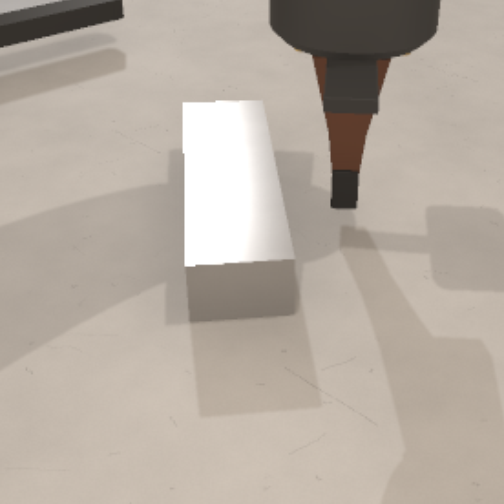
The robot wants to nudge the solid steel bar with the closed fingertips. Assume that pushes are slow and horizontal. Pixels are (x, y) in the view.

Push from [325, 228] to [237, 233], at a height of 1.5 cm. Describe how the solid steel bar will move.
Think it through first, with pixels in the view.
In the view, it goes mostly left.
The center of mass is at [231, 194].
The push's line passes below the center of mass.
Pushing left, below the center of mass, turns it clockwise.
Answer: It slides, and turns clockwise by about 20° (seen from above).
